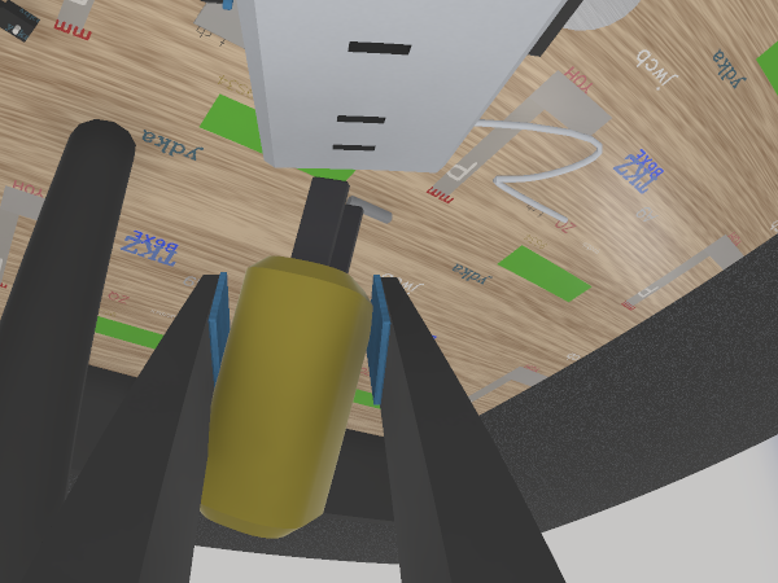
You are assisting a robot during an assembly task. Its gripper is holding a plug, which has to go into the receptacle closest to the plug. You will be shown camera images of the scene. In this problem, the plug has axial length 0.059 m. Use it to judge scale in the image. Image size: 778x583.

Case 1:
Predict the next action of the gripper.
Tilt the plug's rear end 14° to the right and 2° further from the camera, pivoting on its leading end. Twist it 17° clockwise, as seen from its rear end. Shift the plug 2.9 mm to the right and 10.2 mm nearer to the camera. Then slide it straight in.
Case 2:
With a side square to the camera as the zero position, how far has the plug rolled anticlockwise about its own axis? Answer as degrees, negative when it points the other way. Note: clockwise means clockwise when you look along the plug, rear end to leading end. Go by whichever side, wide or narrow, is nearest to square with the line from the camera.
18
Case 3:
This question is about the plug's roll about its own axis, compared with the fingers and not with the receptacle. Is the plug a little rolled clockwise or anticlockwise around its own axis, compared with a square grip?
anticlockwise
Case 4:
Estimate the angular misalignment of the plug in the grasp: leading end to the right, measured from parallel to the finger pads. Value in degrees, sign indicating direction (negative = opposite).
14
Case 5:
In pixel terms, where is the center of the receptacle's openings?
(357, 134)
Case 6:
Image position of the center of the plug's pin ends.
(340, 192)
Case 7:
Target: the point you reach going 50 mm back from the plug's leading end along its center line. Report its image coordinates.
(267, 469)
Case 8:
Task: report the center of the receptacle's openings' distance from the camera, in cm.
9.9 cm
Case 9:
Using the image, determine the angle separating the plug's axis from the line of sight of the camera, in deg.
72°
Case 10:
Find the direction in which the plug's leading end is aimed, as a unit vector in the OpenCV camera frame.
[0.25, -0.97, 0.06]
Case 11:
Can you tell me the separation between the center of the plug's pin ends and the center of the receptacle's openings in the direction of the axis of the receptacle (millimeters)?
7.2 mm
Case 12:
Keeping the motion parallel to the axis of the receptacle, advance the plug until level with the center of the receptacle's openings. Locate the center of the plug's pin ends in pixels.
(340, 155)
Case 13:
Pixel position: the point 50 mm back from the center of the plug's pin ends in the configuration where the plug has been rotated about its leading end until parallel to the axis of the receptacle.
(336, 477)
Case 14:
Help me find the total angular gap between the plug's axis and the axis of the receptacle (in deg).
14°
